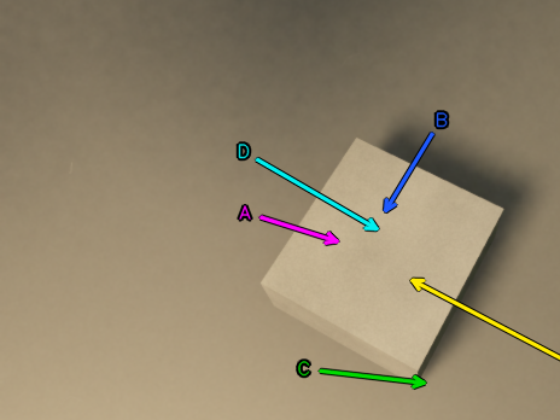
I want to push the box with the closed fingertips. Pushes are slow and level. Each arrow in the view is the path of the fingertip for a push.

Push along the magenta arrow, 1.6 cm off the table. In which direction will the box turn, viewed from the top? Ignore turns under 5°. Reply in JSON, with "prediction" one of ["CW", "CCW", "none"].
{"prediction": "none"}
